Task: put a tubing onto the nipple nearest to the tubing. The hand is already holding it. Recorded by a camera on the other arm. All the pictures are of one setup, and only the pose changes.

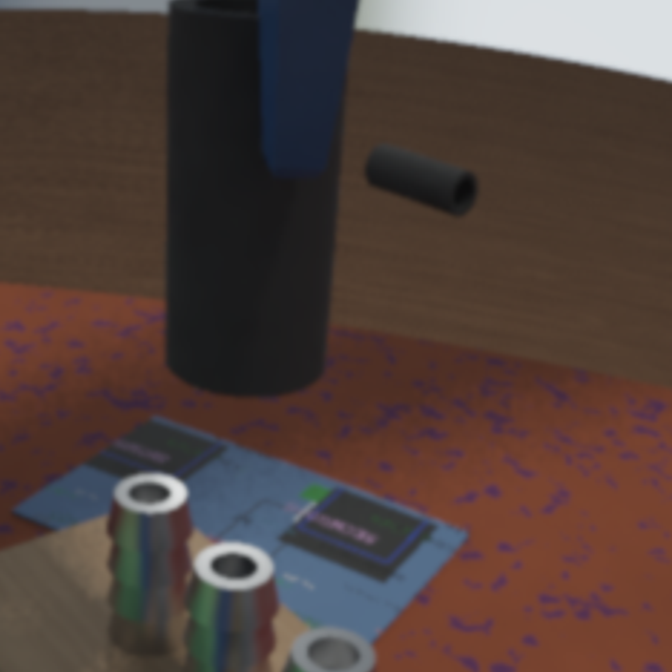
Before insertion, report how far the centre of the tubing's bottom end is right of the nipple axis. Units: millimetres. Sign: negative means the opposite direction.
0.0
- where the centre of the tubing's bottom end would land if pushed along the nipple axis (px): (234, 565)

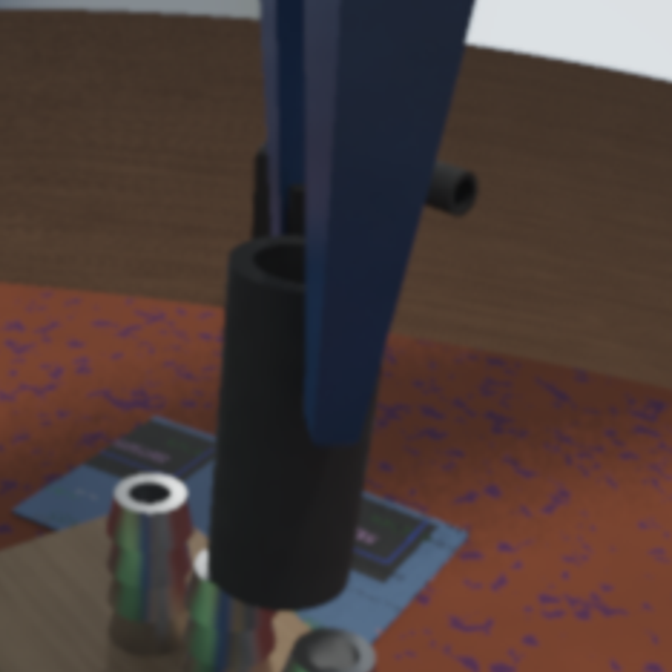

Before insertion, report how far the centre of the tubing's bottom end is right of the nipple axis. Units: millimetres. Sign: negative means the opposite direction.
+5.8
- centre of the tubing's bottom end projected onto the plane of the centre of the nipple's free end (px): (277, 572)
